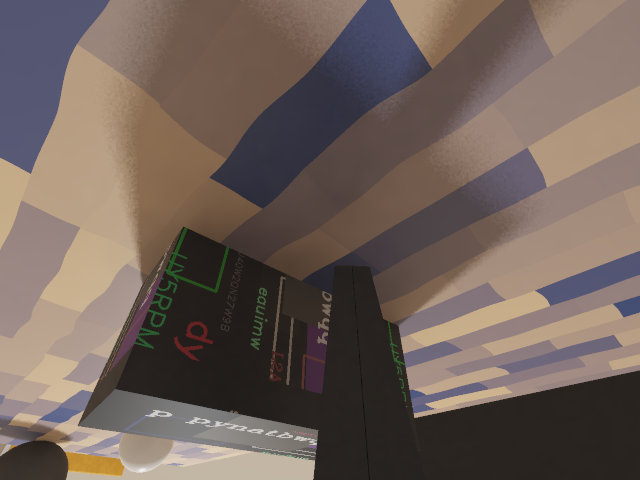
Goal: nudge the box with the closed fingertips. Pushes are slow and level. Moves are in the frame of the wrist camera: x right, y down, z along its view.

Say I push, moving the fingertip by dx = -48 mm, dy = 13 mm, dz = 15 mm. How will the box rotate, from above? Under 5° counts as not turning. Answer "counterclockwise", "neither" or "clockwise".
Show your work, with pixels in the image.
The push goes from [350, 271] to [209, 304].
In the image, it goes mostly left.
The center of mass is at [275, 364]. Projected to the push's height, it's at [277, 339].
The push's line passes above the center of mass.
Pushing left, above the center of mass, turns it counterclockwise.
Answer: counterclockwise

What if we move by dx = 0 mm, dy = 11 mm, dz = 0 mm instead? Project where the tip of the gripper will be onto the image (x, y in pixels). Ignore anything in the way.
[350, 309]
